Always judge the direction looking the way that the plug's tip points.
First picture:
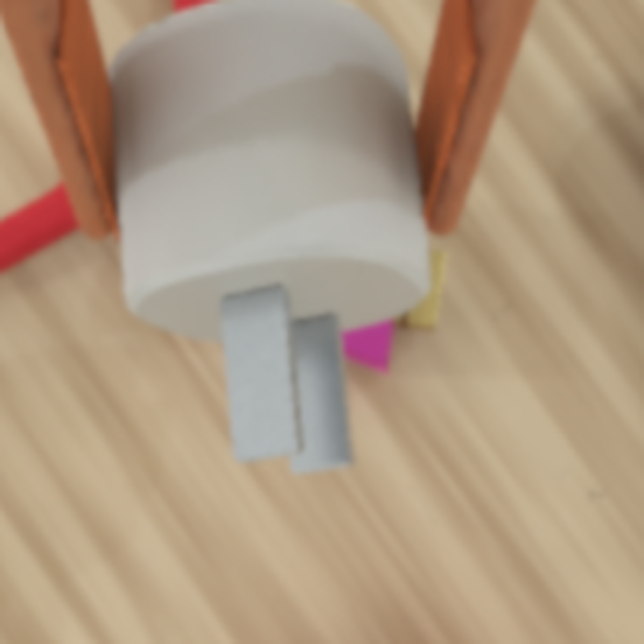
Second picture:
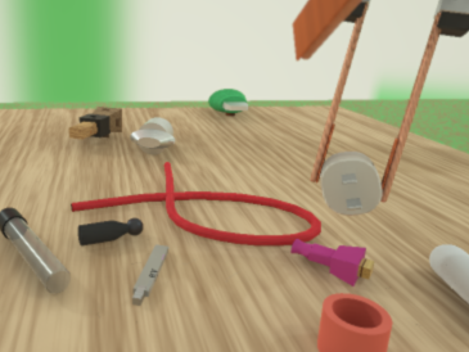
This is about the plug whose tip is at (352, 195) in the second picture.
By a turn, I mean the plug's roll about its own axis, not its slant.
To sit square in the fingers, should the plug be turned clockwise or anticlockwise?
anticlockwise
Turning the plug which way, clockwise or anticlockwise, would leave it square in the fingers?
anticlockwise
